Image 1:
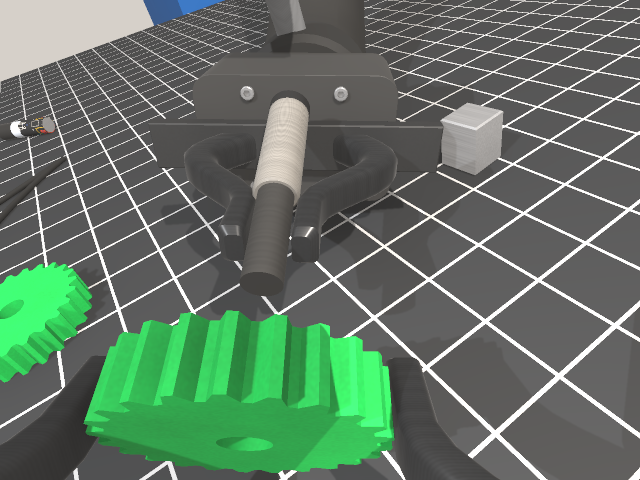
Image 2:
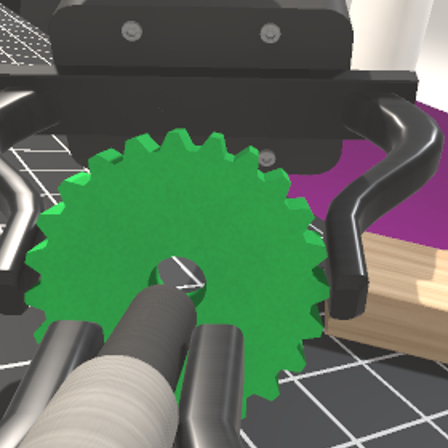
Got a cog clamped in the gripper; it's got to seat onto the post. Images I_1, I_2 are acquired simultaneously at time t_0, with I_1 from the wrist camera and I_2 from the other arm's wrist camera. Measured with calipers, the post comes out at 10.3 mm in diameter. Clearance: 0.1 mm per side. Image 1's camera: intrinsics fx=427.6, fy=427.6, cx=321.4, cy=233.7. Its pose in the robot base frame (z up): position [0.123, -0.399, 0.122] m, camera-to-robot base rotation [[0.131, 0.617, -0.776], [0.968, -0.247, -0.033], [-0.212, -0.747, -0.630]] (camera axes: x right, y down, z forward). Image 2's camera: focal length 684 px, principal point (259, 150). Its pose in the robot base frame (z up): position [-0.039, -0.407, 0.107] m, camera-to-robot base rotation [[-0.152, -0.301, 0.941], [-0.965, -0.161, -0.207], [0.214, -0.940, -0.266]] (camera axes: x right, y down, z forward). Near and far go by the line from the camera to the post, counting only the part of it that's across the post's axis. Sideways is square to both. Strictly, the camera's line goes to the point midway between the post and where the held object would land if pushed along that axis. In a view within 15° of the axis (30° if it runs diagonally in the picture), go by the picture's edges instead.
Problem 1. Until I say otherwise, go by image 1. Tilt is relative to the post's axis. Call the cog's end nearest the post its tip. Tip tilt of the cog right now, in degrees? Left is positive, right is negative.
+2°
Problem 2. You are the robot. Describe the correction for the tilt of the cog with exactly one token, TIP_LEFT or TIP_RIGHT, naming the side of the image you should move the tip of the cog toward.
TIP_RIGHT
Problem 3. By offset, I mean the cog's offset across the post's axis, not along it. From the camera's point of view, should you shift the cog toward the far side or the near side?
The near side
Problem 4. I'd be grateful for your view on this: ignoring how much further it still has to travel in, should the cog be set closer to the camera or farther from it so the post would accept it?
closer
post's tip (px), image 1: (261, 284)
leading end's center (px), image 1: (252, 376)
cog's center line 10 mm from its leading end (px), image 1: (246, 428)
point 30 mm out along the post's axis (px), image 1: (239, 419)
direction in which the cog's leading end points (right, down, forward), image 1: [0.01, -0.78, 0.63]
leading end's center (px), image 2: (177, 285)
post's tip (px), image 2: (162, 317)
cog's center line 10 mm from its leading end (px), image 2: (183, 270)
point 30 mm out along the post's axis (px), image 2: (188, 263)
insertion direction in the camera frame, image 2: [-0.02, 0.11, -0.99]
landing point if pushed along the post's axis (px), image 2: (156, 328)
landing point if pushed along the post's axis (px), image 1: (266, 288)
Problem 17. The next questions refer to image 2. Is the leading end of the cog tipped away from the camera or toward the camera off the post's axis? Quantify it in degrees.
toward, 2°
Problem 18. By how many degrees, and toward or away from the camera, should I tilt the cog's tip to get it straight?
2 degrees, away from the camera.
